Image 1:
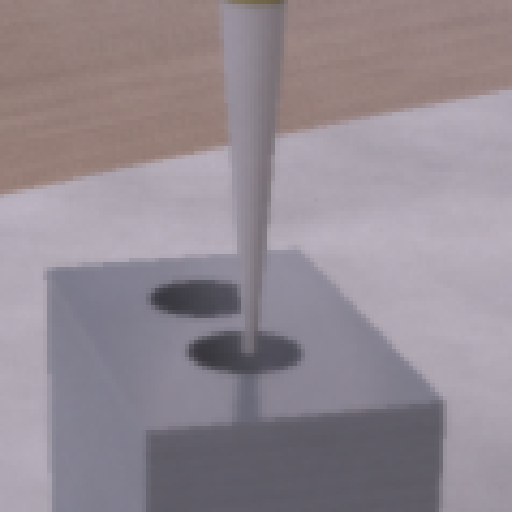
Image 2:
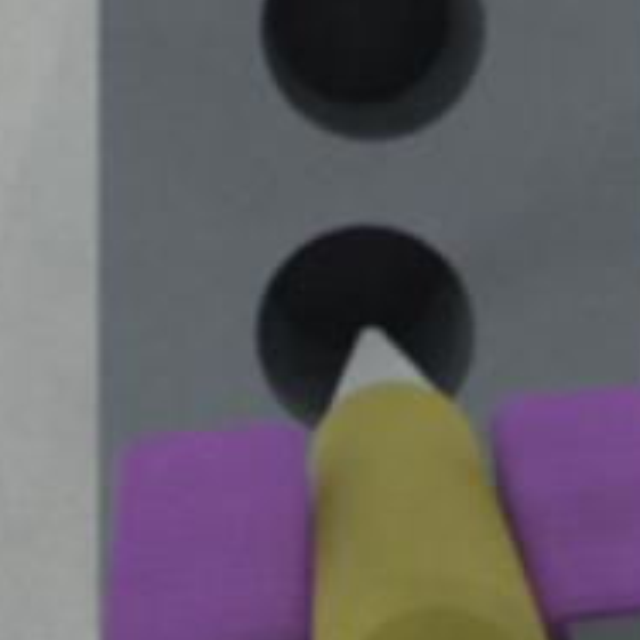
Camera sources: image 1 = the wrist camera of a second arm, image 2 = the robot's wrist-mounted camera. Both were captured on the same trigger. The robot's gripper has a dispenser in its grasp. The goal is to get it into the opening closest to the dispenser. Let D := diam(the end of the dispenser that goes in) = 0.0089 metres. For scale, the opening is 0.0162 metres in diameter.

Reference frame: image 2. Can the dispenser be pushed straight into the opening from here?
Yes. It's lined up and straight, so guide it straight in.
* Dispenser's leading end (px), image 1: (249, 351)
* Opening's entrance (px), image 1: (245, 351)
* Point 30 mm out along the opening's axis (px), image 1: (248, 141)
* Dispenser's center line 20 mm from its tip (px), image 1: (251, 212)
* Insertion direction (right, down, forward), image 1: [0.02, 0.90, 0.44]
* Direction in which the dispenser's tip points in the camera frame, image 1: [0.02, 0.90, 0.44]
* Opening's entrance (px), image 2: (365, 335)
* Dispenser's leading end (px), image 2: (372, 340)
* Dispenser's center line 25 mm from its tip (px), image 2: (381, 393)
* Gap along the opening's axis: 0.1 mm
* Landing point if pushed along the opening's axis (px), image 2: (372, 340)
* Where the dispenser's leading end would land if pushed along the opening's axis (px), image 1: (249, 352)
